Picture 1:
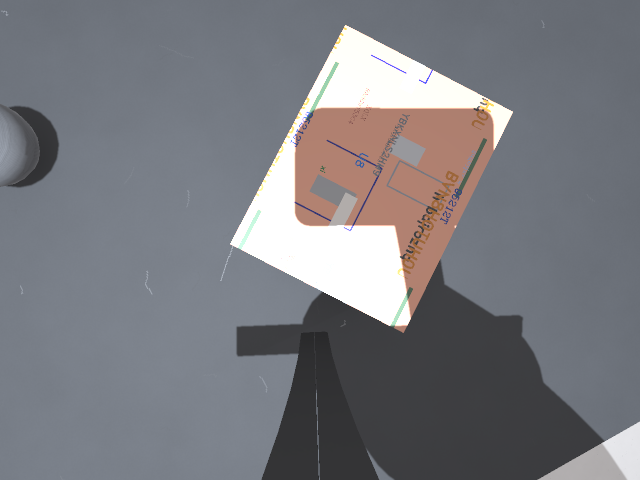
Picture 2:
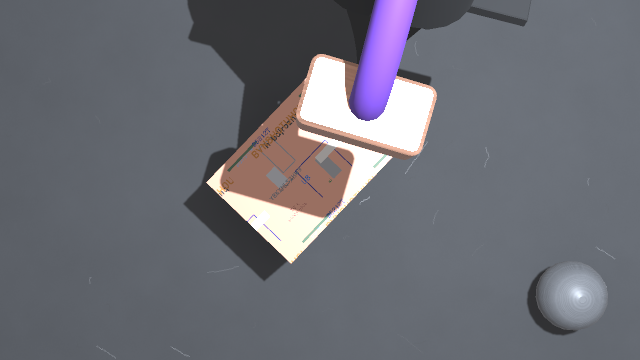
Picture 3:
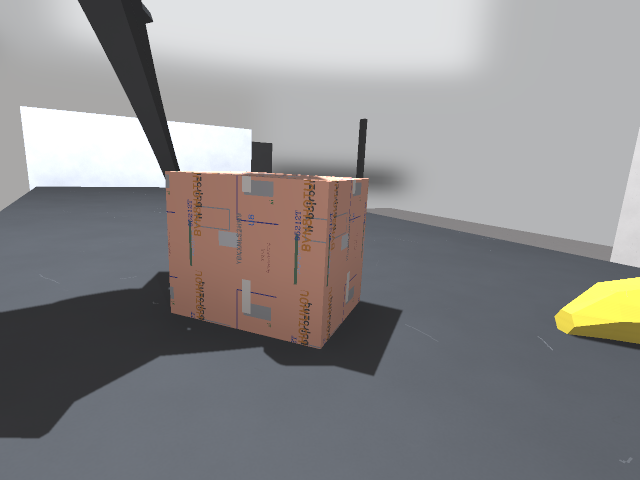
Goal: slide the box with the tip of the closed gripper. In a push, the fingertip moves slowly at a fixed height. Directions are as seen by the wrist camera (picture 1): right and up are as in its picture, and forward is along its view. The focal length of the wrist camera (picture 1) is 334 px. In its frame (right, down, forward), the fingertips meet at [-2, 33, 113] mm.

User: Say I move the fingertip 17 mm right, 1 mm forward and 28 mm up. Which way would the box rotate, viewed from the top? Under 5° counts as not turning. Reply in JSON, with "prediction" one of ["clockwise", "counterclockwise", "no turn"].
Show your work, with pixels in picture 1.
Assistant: The push goes from [314, 338] to [363, 255].
In picture 1, it goes mostly up.
The center of mass is at [358, 195]. Projected to the push's height, it's at [369, 181].
The push's line passes right of the center of mass.
Pushing up, right of the center of mass, turns it counterclockwise.
Answer: {"prediction": "counterclockwise"}

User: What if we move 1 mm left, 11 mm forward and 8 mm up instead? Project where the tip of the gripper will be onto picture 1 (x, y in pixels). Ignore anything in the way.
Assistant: [313, 308]

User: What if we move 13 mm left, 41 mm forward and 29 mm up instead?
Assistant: [286, 249]

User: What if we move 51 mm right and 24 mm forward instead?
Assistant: [440, 321]

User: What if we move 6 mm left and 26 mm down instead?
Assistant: [295, 416]

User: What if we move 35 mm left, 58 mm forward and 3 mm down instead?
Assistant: [247, 311]

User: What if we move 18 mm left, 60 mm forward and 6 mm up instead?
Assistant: [280, 292]

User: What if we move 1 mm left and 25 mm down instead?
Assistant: [310, 411]
